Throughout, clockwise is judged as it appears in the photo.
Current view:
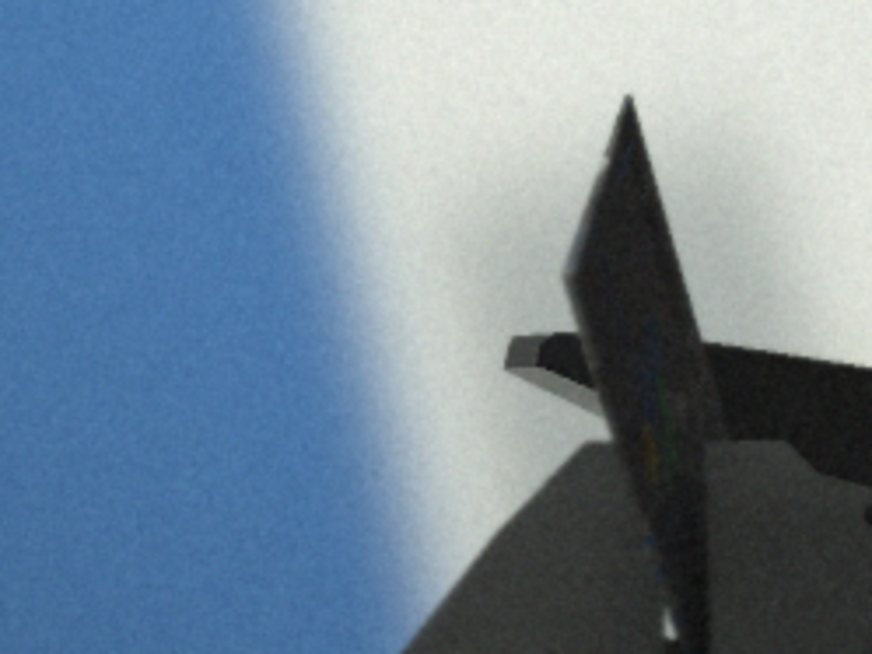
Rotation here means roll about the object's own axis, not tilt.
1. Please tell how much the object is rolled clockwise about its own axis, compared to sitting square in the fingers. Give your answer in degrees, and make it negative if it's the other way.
-15
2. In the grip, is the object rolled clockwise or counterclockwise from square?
Counterclockwise
